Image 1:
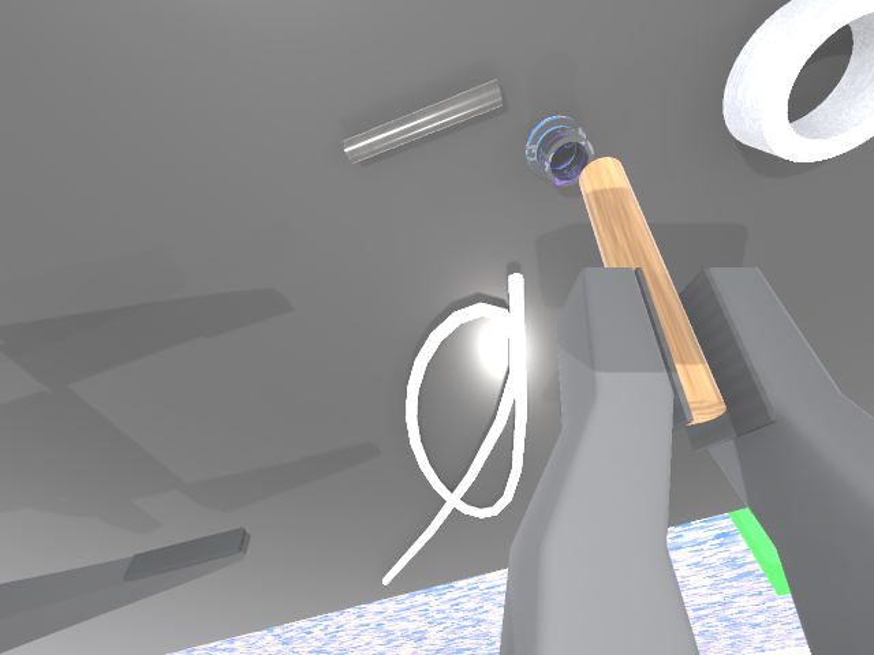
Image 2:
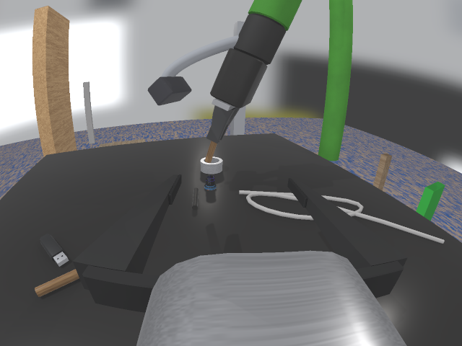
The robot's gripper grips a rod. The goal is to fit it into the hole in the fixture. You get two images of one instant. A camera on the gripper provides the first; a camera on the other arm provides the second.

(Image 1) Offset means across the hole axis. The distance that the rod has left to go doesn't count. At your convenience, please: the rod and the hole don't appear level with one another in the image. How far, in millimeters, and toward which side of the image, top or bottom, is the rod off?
Toward the top, 2.9 mm
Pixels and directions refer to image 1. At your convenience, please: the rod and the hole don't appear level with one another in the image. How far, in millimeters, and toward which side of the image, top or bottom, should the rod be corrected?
Toward the bottom, 2.9 mm
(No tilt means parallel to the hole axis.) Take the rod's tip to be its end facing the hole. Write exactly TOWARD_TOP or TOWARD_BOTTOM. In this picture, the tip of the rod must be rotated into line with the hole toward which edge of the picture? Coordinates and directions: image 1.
TOWARD_BOTTOM
